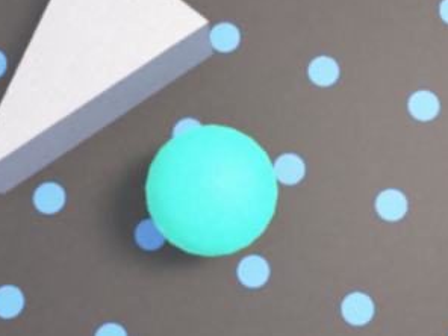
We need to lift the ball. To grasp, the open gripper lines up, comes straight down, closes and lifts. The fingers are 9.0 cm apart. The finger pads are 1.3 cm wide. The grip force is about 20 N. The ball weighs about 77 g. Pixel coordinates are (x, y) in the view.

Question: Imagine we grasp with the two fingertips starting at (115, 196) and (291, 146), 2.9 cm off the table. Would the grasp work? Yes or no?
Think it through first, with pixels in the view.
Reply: Way in: clear.
The fingers overlap it by 3.3 cm from their tips.
Width at the pads: 6.1 cm
Once gripped, the pads press on it about 10° from head-on.
Weight: about 77 g
Center of mass: (211, 190), 1.0 cm horizontally from the middle of where it's gripped
The pads can hold that.
Answer: Yes
